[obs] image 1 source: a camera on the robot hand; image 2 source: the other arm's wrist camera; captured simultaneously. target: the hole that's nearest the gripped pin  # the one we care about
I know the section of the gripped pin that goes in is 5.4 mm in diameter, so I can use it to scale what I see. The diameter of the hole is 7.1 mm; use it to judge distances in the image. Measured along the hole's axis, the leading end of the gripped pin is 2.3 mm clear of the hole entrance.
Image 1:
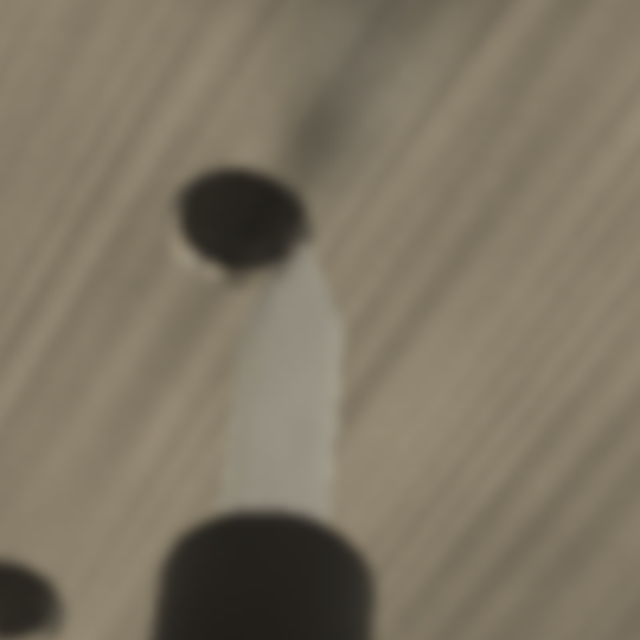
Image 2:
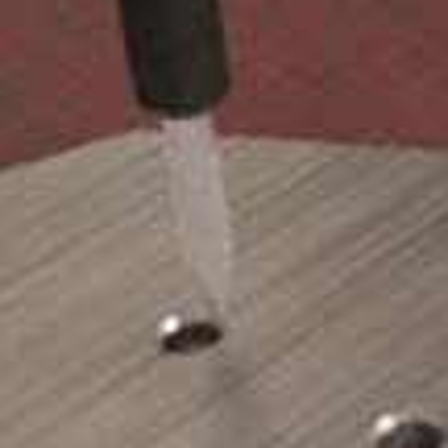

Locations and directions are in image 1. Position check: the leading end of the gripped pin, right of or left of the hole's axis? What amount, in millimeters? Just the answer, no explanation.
4 mm right
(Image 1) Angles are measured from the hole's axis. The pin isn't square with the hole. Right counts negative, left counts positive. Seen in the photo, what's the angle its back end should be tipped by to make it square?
2.2°
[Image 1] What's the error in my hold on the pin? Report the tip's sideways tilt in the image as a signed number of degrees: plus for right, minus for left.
-2.2°
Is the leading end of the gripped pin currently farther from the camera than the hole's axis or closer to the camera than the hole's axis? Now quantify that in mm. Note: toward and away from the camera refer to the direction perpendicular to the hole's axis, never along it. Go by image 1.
1 mm closer
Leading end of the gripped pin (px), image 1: (301, 247)
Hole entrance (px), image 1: (238, 229)
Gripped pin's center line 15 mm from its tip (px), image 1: (284, 409)
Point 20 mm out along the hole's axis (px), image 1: (194, 444)
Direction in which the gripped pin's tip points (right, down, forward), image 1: [0.03, -0.76, 0.65]
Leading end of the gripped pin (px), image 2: (218, 316)
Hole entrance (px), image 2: (189, 334)
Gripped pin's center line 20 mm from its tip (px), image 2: (194, 164)
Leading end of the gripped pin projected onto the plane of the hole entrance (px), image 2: (222, 333)
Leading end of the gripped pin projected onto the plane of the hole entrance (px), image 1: (305, 225)
